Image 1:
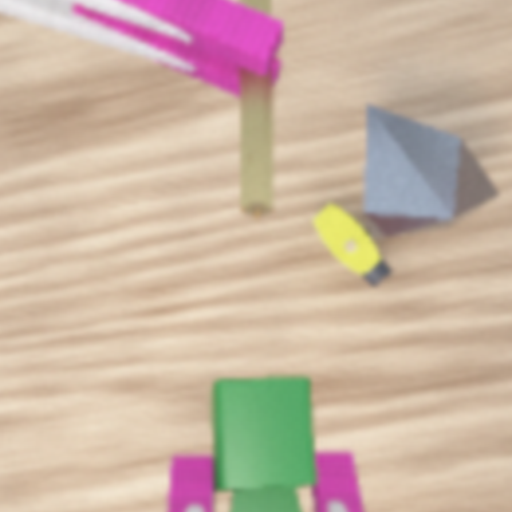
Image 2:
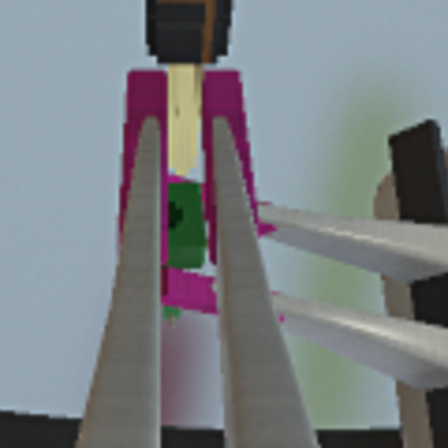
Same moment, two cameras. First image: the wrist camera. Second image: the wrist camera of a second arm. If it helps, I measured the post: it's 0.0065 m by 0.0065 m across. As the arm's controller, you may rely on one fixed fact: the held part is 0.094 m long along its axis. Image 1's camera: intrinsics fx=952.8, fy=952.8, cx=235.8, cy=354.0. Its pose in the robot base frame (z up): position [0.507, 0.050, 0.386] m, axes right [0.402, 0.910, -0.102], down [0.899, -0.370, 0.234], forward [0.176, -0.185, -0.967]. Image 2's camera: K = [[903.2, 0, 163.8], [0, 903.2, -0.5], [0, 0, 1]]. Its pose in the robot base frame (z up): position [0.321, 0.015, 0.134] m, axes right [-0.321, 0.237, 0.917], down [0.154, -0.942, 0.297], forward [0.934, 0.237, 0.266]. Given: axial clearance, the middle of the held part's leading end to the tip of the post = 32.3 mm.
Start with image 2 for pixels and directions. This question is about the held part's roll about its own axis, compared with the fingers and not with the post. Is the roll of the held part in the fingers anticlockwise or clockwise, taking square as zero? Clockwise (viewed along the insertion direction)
clockwise
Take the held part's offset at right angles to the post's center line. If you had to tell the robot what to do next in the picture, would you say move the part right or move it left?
I'd say move it right.
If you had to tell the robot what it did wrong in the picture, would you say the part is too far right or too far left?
I'd say it's too far left.
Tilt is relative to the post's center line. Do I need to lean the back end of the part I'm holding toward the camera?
Yes.
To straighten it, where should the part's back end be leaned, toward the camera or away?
It should be leaned toward the camera.
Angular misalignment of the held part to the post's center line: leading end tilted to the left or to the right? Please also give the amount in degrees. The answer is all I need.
0 degrees
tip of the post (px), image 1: (257, 214)
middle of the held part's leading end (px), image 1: (258, 383)
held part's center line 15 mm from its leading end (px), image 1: (262, 463)
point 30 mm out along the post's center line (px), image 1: (259, 369)
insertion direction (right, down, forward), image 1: [-0.01, -0.99, 0.16]
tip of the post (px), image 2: (181, 163)
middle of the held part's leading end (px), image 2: (169, 215)
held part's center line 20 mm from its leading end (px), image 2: (169, 238)
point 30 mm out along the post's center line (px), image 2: (179, 211)
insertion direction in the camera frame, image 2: [0.00, -0.56, -0.83]
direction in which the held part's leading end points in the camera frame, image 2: [0.00, -0.52, -0.85]
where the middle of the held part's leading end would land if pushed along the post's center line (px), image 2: (170, 164)
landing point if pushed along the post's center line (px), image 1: (256, 218)
